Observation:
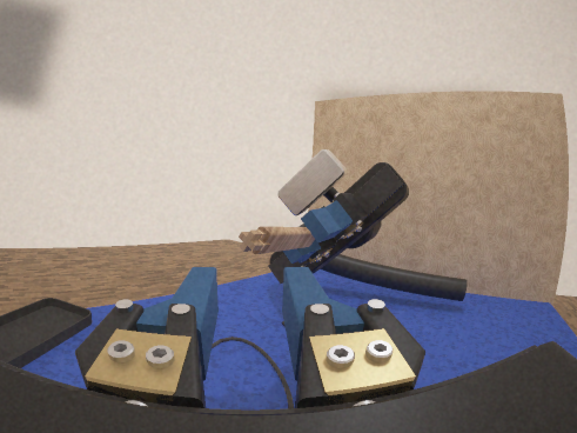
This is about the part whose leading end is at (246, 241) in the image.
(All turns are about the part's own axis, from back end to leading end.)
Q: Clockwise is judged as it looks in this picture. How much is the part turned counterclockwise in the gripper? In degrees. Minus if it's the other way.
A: 16.3
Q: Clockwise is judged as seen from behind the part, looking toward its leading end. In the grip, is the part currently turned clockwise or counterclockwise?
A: clockwise
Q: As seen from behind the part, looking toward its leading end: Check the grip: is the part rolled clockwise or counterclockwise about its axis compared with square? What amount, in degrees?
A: clockwise, 16.3°
